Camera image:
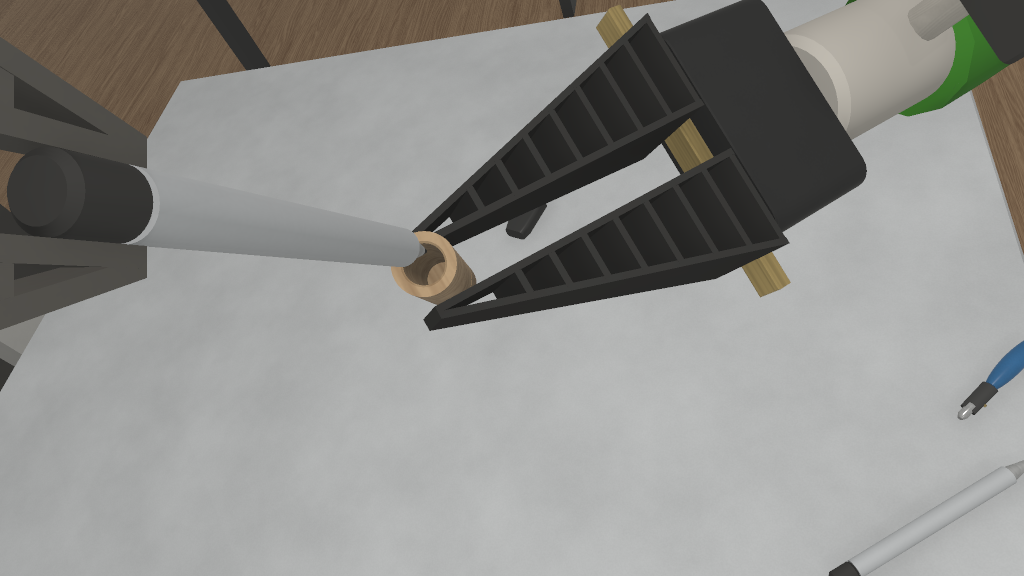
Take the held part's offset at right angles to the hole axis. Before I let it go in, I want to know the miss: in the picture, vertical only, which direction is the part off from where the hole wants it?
Up

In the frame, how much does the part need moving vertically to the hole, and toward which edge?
2.8 mm, toward the bottom edge

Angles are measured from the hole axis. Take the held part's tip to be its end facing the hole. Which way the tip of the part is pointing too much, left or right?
It points too much to the right.

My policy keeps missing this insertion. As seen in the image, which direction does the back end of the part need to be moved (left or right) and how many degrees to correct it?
Right, 10 degrees

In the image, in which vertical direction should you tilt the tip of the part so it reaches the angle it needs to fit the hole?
Down

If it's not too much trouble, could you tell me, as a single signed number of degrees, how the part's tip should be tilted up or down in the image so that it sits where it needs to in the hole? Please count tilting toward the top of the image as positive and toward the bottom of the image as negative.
-4°

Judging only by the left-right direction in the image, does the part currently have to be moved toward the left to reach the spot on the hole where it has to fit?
Yes

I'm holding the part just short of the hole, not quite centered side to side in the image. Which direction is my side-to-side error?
Rightward.
